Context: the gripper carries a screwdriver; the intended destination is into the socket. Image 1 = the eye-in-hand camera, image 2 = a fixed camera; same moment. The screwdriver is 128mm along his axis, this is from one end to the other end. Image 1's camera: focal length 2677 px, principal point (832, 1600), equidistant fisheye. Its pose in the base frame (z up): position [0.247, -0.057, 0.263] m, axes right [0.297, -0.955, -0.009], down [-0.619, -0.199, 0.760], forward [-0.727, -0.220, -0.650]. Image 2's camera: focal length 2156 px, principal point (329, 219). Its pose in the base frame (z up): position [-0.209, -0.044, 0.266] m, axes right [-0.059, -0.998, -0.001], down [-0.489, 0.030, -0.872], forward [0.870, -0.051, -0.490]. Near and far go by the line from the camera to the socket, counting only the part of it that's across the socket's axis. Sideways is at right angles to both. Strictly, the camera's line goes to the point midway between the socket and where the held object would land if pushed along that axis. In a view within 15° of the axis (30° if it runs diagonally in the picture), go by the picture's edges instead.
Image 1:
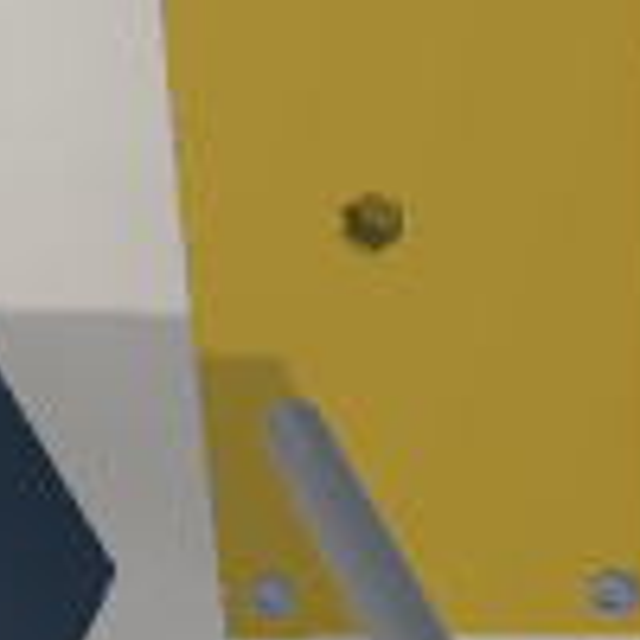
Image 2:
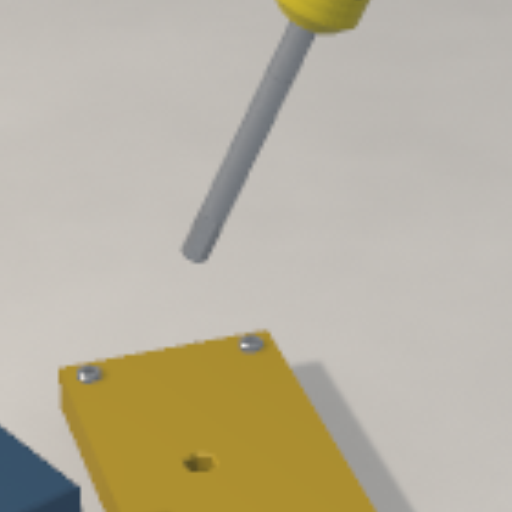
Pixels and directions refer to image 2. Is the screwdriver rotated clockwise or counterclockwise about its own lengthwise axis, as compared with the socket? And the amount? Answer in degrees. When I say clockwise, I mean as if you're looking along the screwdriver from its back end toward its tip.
Hard to tell from this view: probably between 22° clockwise and 8° counterclockwise. I'd look again from closer, or from another side.
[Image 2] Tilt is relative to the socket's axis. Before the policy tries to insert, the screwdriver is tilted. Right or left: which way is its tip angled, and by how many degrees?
Left, 25 degrees
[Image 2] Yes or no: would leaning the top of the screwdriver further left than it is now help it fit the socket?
yes
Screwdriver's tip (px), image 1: (288, 423)
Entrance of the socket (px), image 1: (375, 225)
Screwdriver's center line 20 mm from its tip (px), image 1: (352, 538)
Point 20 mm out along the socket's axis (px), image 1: (342, 298)
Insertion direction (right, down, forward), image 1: [0.01, -0.76, 0.65]
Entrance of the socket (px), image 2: (200, 461)
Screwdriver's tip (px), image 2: (193, 256)
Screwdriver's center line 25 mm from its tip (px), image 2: (245, 148)
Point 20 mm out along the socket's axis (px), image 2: (197, 378)
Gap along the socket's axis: 48.0 mm
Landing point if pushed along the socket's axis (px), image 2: (200, 462)
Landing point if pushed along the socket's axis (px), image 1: (375, 226)
